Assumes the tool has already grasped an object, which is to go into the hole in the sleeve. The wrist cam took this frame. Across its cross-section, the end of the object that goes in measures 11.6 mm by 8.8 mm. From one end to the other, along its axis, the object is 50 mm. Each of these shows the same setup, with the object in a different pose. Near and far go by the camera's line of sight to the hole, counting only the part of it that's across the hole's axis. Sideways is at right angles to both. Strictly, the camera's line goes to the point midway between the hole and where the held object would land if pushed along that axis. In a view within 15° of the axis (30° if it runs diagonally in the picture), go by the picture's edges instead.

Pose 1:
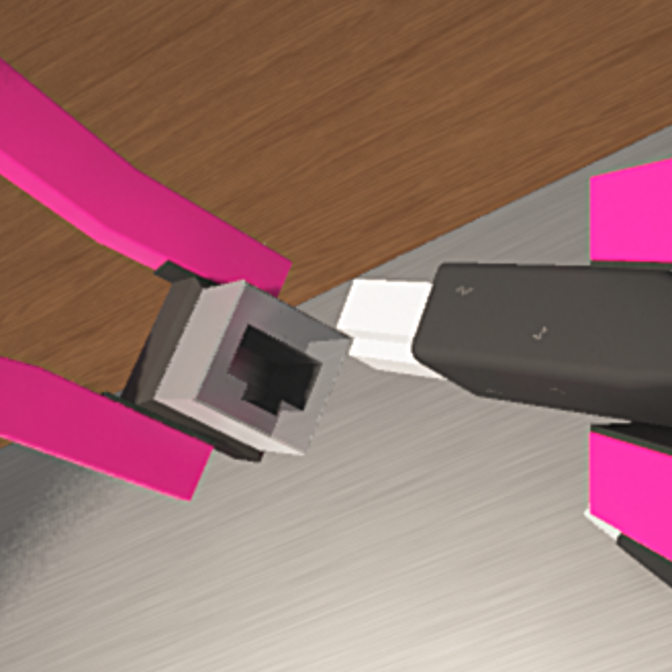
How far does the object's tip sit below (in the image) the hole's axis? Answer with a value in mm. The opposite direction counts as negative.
-5
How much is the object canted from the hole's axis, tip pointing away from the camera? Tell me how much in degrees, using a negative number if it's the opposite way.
-11.1
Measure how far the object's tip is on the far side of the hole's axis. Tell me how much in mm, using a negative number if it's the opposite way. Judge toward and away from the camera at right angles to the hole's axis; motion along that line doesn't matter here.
10
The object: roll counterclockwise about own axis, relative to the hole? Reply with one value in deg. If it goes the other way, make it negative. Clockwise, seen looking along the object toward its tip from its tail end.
2.6
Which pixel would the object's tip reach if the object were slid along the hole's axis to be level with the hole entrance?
(342, 325)
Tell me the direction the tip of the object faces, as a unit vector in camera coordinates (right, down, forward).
[-0.59, 0.00, 0.81]

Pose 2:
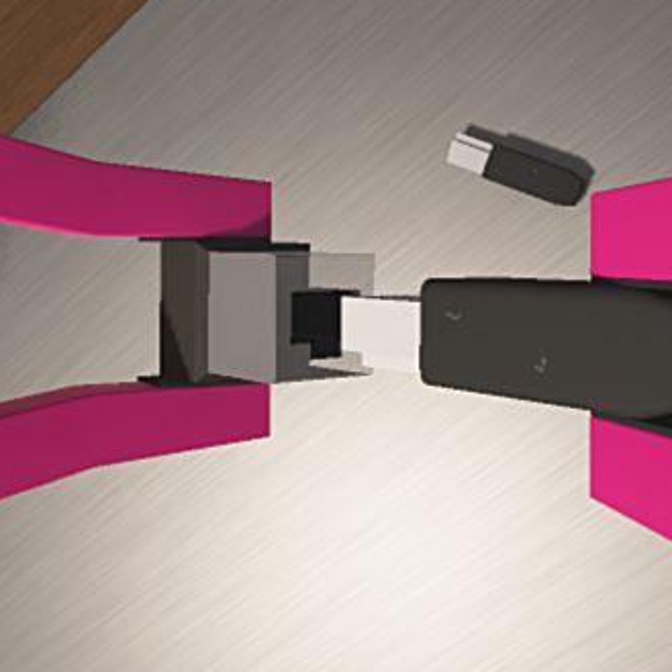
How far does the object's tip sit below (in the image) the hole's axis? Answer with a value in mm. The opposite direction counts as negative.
0
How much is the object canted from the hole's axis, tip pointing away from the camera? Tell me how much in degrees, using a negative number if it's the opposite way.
0.0
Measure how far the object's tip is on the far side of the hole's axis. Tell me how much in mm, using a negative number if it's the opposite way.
0
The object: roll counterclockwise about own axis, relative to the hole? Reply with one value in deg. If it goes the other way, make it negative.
0.0
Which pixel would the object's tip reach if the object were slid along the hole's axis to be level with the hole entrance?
(326, 316)
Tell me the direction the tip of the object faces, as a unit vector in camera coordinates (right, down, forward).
[-0.59, 0.00, 0.81]

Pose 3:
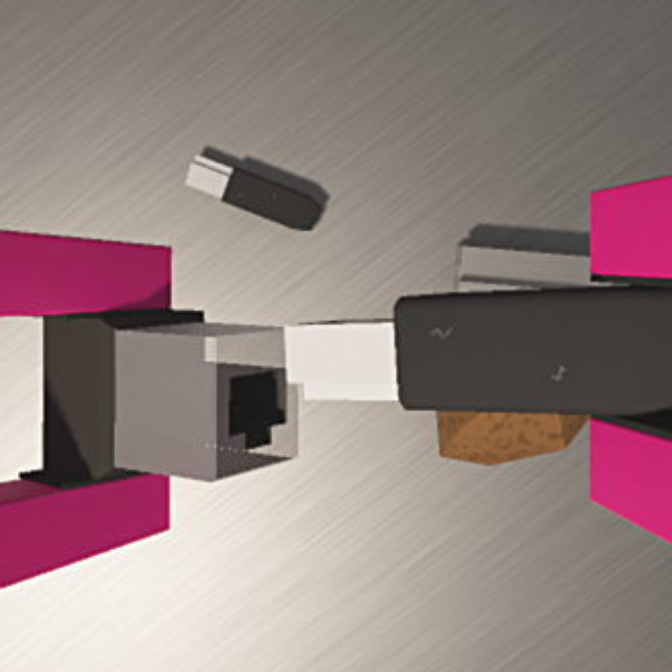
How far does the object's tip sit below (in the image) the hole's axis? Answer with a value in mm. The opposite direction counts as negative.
-7
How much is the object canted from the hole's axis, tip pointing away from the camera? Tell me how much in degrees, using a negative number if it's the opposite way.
0.7
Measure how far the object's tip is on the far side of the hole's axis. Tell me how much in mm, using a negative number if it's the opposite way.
-1
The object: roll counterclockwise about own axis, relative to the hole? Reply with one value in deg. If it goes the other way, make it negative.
0.0
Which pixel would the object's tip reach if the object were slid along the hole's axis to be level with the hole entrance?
(257, 346)
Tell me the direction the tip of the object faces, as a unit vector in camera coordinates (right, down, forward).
[-0.82, 0.07, 0.57]

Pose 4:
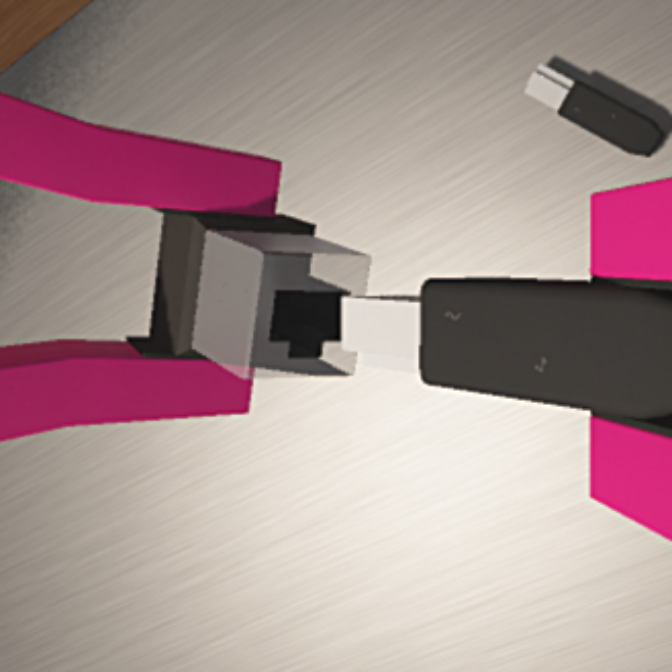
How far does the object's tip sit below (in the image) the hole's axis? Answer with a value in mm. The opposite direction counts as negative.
-3
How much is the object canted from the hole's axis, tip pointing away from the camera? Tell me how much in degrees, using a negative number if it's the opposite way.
-0.8
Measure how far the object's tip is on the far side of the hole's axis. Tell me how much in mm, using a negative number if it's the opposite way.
3
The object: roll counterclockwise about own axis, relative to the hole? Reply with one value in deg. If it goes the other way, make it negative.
1.8
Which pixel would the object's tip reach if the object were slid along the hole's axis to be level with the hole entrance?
(336, 304)
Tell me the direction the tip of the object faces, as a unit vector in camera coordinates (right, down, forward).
[-0.59, 0.00, 0.81]

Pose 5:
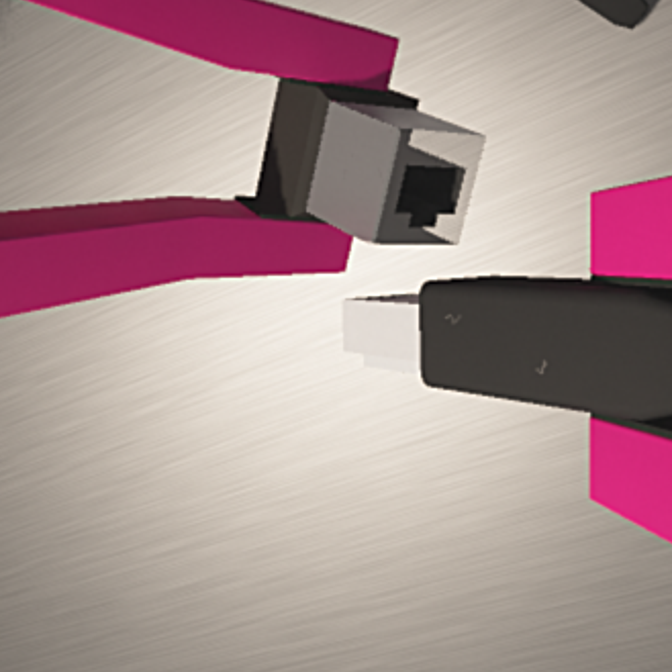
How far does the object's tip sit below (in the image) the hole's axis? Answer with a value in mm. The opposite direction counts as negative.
19
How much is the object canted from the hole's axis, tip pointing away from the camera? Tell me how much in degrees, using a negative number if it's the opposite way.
7.9
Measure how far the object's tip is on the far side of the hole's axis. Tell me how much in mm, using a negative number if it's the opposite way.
-12
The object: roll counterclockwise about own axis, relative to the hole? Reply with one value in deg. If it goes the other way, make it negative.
2.3
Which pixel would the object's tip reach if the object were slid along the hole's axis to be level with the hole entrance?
(315, 284)
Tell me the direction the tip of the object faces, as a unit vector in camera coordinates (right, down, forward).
[-0.59, 0.00, 0.81]

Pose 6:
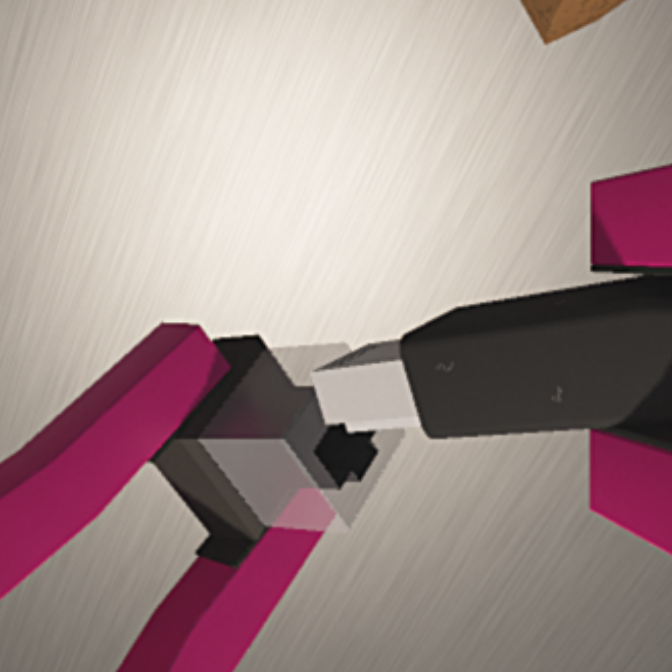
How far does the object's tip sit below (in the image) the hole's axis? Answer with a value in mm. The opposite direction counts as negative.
-7
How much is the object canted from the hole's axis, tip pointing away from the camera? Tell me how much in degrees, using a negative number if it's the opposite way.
-0.2
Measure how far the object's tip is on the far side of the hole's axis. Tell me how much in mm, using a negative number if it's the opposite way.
-7
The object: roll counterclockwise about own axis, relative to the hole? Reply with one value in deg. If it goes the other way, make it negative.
-25.2
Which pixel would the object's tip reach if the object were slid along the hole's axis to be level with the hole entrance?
(313, 384)
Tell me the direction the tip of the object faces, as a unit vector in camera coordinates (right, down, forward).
[-0.70, 0.18, 0.69]

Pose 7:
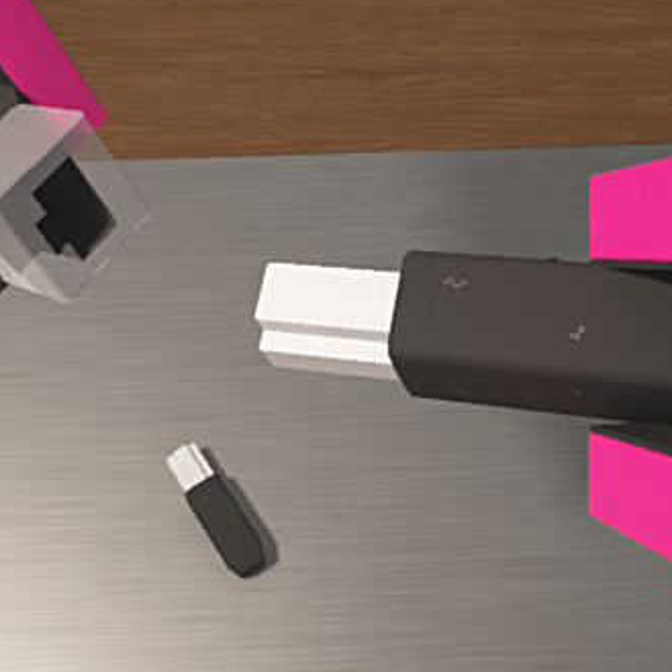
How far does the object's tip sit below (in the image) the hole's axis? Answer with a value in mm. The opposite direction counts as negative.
6
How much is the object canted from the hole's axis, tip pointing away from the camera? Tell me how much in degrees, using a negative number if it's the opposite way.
-24.0
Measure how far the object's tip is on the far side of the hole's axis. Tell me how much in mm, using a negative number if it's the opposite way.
8
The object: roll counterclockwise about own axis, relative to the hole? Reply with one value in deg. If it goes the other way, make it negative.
15.2
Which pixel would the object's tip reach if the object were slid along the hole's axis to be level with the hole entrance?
(111, 263)
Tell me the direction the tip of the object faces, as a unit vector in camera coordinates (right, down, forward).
[-0.94, -0.06, 0.34]
